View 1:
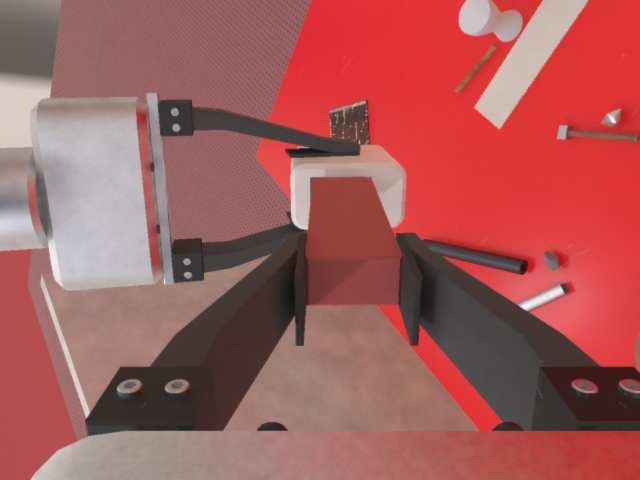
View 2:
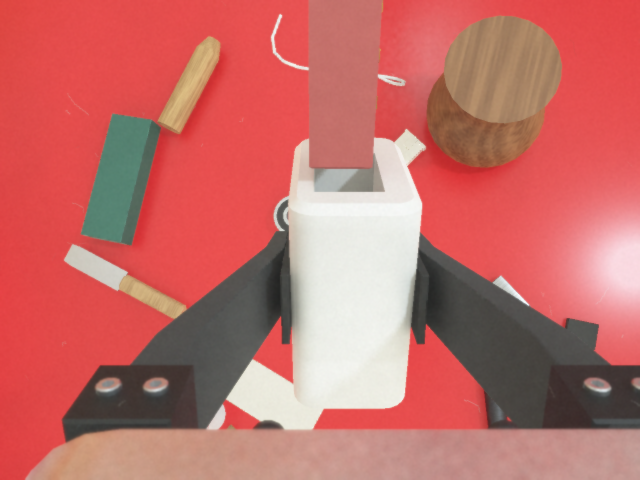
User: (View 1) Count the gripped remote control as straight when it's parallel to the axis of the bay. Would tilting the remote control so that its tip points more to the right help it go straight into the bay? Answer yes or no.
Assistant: no
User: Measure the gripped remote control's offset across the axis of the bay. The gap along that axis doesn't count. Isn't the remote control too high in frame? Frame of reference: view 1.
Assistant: Yes
